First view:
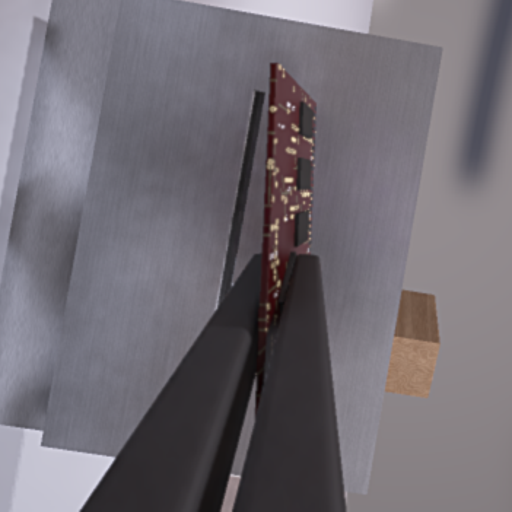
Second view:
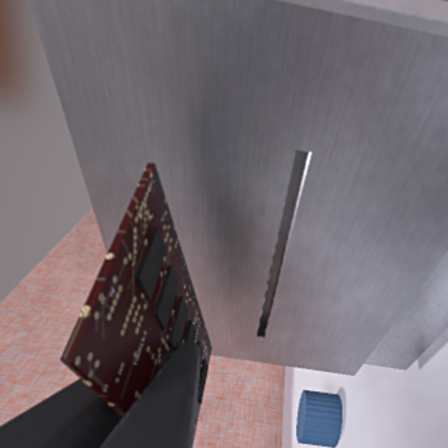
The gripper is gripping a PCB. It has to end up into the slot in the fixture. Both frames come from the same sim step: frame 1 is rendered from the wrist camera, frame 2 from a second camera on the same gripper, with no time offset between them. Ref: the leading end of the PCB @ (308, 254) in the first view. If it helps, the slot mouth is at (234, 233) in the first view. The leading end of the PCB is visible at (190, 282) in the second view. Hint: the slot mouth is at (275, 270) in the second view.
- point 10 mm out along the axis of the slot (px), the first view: (223, 238)
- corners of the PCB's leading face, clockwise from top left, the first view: (311, 110), (316, 110), (305, 403), (299, 402)
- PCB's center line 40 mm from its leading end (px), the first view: (271, 285)
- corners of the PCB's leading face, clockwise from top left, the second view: (150, 170), (157, 171), (211, 344), (207, 344)
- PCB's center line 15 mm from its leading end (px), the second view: (178, 326)
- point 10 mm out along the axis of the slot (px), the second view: (272, 295)
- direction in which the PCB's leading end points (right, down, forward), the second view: [0.07, -0.79, 0.61]
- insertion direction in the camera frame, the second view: [0.08, -0.77, 0.64]
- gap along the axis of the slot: 11 mm
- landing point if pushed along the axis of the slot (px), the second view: (197, 256)
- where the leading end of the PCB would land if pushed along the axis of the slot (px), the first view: (314, 247)

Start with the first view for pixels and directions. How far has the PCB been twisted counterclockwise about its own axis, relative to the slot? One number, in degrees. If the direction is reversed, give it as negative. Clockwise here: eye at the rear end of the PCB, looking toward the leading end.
+8

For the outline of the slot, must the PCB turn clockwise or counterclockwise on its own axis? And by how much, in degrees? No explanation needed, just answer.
clockwise, 8 degrees

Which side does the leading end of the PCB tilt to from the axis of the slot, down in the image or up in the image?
down

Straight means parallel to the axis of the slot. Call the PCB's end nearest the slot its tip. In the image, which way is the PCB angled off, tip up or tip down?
Tip down

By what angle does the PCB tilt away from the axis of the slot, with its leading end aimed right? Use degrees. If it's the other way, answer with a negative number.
+1

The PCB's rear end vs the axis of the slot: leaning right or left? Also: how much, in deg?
left, 1 degree

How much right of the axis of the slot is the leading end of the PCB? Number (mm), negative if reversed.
+25

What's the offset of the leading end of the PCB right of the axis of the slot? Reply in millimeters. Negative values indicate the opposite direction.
+25

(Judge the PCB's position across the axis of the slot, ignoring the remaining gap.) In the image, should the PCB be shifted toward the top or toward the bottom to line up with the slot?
Toward the top
